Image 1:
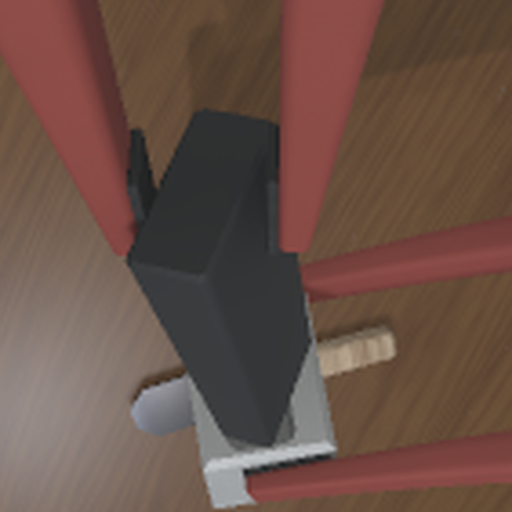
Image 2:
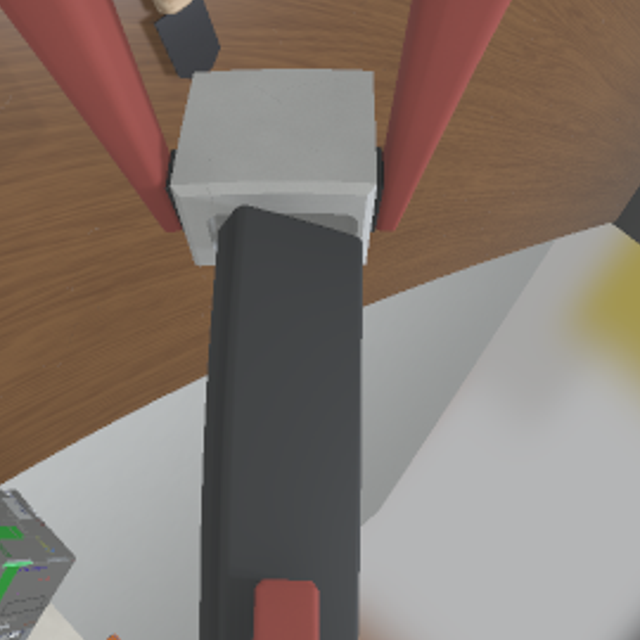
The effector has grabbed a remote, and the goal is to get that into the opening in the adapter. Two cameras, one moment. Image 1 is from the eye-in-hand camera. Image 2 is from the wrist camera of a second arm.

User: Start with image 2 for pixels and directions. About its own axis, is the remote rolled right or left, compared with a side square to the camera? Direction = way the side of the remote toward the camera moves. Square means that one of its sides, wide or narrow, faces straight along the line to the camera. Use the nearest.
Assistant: right

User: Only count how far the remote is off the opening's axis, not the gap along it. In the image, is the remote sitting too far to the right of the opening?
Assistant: Yes

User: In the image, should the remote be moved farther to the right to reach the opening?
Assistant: No

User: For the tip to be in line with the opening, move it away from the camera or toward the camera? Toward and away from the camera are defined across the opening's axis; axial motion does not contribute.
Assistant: away

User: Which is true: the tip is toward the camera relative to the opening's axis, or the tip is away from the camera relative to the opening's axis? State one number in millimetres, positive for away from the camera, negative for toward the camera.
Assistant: -4

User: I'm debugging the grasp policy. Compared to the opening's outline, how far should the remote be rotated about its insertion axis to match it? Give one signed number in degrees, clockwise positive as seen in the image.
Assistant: -29°

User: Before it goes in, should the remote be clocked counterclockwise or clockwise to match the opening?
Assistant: counterclockwise

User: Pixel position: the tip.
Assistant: (291, 231)

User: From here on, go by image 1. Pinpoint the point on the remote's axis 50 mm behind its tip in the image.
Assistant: (243, 314)

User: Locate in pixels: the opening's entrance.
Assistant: (251, 382)

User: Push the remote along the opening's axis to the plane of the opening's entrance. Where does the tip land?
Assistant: (266, 387)

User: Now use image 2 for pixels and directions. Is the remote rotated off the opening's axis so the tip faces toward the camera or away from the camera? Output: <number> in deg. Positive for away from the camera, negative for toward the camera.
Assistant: -6

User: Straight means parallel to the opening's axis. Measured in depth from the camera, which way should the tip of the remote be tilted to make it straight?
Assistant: Away from the camera

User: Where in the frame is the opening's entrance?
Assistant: (283, 234)

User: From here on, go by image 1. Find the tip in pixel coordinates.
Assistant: (266, 385)

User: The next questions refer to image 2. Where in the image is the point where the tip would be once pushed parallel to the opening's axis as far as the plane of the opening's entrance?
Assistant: (291, 226)

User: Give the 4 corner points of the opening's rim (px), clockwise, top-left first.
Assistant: (204, 215), (359, 214), (354, 255), (215, 255)

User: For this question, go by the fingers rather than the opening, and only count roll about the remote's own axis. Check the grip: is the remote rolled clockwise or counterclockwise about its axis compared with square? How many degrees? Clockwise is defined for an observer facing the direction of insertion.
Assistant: clockwise, 19 degrees

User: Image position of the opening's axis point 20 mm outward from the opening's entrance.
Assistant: (279, 296)

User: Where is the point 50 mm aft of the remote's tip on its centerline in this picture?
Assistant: (284, 411)
